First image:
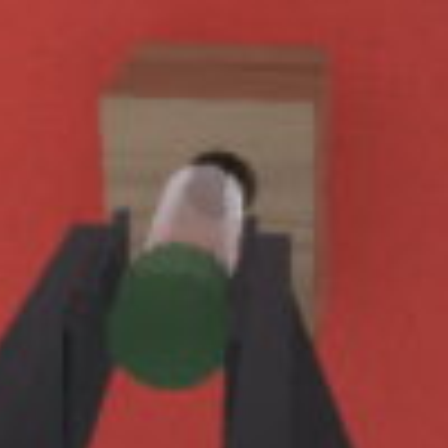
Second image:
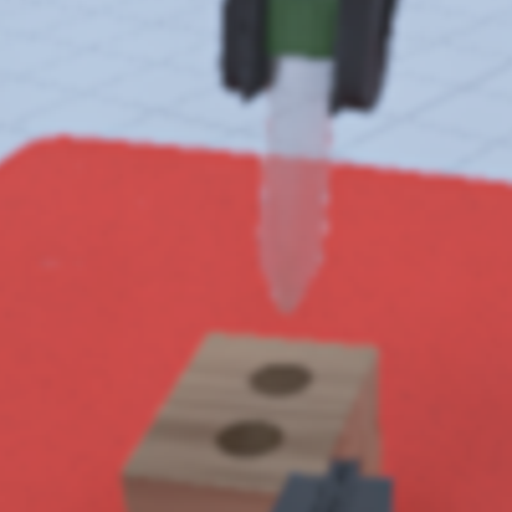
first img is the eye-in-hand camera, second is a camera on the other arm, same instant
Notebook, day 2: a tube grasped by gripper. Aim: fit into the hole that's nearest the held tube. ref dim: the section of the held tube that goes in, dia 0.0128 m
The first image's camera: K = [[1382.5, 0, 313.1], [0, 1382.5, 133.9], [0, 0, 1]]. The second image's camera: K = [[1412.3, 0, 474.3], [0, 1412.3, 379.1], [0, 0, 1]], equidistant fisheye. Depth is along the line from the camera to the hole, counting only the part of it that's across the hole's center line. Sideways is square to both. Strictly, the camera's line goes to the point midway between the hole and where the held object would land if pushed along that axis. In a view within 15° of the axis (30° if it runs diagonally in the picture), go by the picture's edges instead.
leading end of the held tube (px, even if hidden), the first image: (207, 183)
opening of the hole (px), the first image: (219, 185)
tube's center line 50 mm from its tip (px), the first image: (180, 289)
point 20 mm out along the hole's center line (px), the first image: (200, 233)
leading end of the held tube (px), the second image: (285, 310)
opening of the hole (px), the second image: (280, 379)
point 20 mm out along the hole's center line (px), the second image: (274, 292)
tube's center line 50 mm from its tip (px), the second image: (304, 69)
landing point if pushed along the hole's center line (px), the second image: (289, 364)
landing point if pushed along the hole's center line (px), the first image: (219, 155)

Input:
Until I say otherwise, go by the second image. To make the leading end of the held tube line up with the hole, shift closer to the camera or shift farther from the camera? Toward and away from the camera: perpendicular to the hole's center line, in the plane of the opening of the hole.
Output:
closer

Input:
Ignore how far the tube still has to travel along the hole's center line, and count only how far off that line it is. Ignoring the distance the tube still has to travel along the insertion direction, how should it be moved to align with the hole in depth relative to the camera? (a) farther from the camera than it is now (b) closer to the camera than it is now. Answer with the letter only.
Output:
b

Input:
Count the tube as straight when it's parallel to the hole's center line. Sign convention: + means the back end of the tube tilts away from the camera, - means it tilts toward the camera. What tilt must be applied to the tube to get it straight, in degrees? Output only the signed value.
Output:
-5

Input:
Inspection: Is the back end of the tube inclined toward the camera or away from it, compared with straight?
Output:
The back end is inclined 5° away from the camera.

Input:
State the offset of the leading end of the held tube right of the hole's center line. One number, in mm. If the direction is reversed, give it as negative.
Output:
2

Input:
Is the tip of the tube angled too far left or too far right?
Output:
Too far left

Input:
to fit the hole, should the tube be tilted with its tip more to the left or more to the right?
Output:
right
